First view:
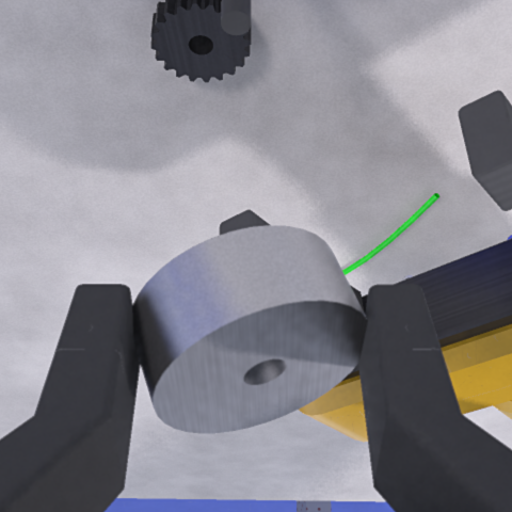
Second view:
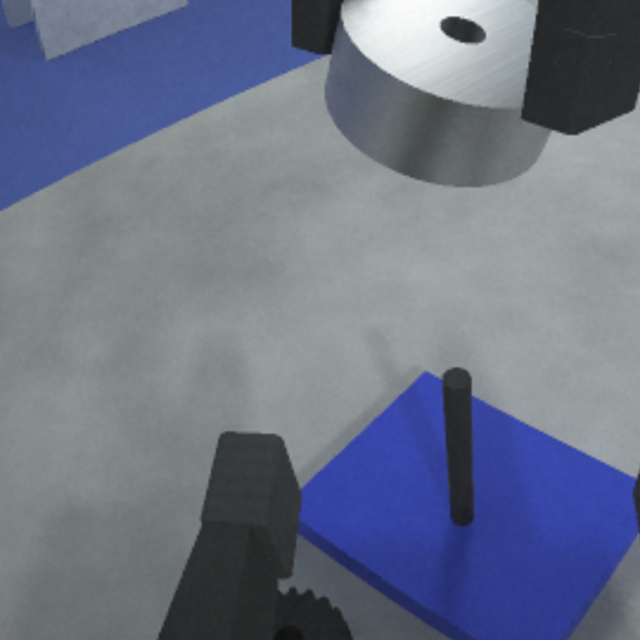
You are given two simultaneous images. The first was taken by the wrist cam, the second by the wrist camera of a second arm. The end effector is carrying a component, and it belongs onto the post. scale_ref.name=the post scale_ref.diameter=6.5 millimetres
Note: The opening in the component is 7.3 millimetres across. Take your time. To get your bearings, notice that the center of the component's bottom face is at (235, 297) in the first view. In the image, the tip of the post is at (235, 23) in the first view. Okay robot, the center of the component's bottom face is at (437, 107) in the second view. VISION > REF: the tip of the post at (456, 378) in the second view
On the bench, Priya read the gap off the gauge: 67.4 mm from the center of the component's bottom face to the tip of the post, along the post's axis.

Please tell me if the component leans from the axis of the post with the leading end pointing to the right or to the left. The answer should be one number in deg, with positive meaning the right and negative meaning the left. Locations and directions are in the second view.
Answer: -16
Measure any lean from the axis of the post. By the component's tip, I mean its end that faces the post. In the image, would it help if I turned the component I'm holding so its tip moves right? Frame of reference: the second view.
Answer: Yes
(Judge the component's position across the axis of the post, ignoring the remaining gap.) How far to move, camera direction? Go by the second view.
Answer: 3 mm away from the camera.
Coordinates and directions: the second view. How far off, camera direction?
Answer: 3 mm too close to the camera.
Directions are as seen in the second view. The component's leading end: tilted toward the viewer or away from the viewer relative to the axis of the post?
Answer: away
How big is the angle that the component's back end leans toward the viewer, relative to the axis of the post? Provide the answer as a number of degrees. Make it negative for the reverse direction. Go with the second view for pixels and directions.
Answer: 11
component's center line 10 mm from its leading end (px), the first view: (254, 345)
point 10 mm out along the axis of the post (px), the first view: (235, 54)
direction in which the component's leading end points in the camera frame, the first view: [-0.34, -0.75, 0.56]
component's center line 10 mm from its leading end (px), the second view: (453, 58)
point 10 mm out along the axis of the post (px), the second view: (455, 346)
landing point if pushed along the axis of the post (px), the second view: (448, 389)
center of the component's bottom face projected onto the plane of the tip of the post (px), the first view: (239, 36)
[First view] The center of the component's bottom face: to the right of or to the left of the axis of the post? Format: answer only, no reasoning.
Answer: right
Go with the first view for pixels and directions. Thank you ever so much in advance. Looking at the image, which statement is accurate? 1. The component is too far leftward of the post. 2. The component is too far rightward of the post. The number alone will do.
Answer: 2
